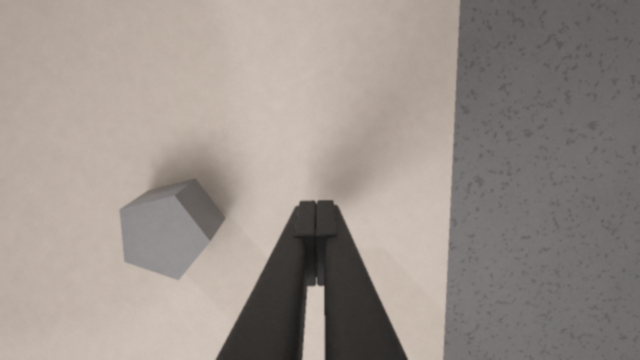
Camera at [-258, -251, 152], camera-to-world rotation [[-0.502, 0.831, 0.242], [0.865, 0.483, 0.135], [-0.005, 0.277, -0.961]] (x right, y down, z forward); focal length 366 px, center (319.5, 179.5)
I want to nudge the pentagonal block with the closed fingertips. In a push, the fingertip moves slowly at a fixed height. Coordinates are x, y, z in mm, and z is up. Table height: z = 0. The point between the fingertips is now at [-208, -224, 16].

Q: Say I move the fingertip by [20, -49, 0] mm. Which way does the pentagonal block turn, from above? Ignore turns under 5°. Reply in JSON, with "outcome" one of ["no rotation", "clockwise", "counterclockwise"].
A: {"outcome": "counterclockwise"}
